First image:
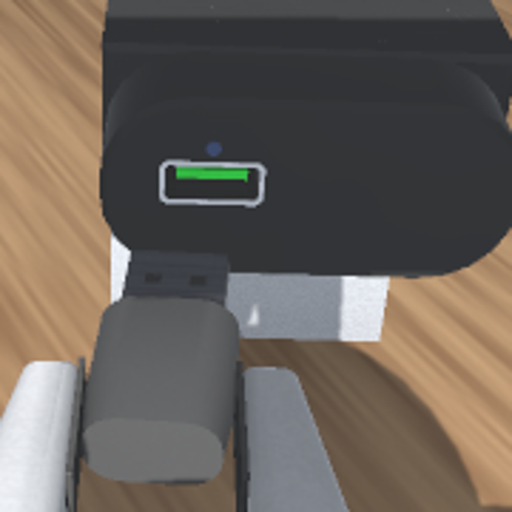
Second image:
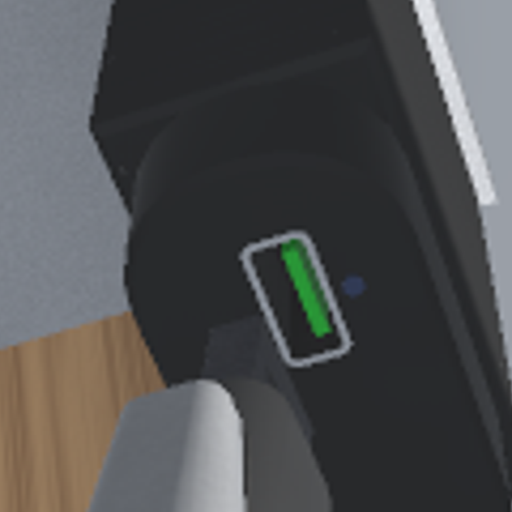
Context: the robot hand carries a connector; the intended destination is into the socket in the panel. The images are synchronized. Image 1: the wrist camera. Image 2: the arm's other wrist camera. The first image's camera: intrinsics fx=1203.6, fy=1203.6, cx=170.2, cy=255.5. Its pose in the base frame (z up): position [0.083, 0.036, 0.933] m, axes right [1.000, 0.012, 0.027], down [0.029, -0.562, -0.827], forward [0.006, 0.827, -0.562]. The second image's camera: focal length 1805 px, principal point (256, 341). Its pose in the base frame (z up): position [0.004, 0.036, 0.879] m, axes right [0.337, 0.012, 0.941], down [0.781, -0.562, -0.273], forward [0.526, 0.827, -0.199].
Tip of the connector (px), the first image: (179, 265)
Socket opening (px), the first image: (211, 183)
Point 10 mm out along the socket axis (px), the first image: (213, 223)
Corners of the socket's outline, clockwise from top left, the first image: (164, 165), (260, 168), (257, 201), (164, 198)
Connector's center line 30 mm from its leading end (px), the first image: (153, 442)
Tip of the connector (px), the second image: (263, 379)
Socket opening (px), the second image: (297, 300)
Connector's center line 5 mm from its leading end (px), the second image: (257, 412)
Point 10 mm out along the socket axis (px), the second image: (297, 363)
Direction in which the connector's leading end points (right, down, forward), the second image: [0.09, -0.51, 0.86]
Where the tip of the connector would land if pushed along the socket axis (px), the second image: (264, 269)
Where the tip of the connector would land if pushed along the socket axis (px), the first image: (180, 193)
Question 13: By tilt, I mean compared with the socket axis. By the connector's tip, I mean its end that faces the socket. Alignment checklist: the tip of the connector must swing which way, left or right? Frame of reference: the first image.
left
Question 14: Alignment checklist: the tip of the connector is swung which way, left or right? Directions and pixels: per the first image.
right
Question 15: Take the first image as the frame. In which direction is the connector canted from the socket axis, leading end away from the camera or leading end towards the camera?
Towards
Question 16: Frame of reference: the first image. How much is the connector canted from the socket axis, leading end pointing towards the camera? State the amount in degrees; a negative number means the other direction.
3
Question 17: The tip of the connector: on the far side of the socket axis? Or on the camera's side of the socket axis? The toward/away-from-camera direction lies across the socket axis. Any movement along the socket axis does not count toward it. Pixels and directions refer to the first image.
Far side
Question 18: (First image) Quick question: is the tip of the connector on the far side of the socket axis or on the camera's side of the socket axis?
Far side
